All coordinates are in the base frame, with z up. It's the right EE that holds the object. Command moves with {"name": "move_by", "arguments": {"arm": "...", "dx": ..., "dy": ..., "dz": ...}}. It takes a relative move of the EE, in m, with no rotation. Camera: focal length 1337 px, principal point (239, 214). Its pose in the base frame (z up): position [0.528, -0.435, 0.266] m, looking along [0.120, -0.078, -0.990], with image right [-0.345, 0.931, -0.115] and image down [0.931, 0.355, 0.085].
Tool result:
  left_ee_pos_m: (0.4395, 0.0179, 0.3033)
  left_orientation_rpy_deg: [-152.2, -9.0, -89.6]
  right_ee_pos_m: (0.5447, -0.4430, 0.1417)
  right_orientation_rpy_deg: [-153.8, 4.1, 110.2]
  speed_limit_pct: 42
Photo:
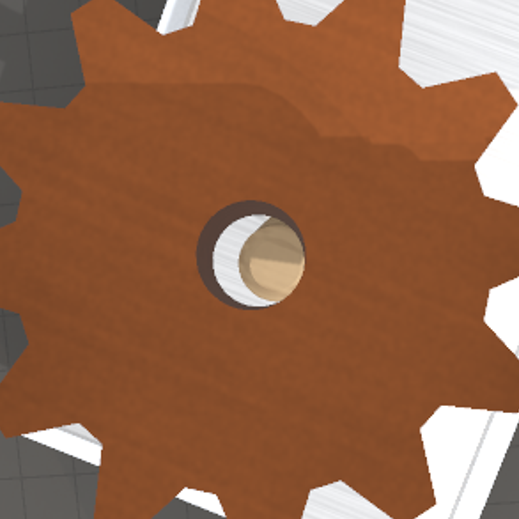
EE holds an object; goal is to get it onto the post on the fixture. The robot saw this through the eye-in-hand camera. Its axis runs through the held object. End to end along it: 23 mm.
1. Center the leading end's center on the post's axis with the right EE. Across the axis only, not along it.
{"name": "move_by", "arguments": {"arm": "right", "dx": 0.0030, "dy": 0.0009, "dz": 0.0000}}
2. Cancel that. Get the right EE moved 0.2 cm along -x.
{"name": "move_by", "arguments": {"arm": "right", "dx": -0.0020, "dy": 0.0000, "dz": 0.0000}}
